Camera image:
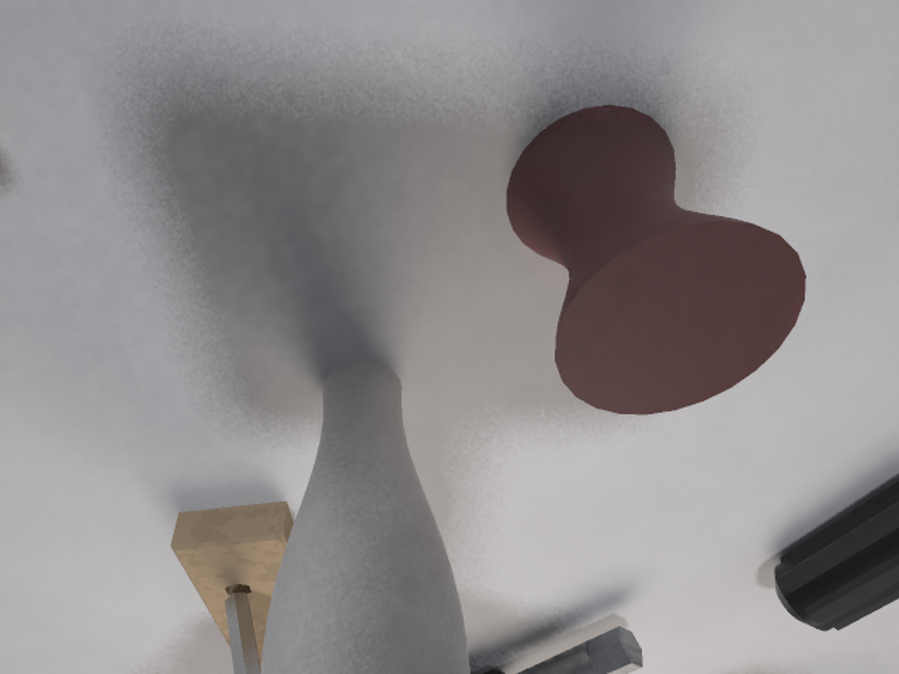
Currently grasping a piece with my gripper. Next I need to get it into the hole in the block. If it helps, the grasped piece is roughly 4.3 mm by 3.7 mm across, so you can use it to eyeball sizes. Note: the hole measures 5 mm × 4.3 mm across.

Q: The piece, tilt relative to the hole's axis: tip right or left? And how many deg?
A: 12 degrees left
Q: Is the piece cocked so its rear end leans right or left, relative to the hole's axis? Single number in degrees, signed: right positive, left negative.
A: +12
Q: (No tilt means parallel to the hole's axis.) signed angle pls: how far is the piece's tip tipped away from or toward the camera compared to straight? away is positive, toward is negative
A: +23°
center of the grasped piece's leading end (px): (236, 600)
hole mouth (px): (238, 590)
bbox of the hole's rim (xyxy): [225, 583, 251, 596]
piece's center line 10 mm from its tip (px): (243, 642)
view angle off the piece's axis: 42 degrees
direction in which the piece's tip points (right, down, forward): [-0.40, -0.32, 0.86]
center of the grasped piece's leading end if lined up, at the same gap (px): (236, 600)
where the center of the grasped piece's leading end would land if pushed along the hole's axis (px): (238, 590)
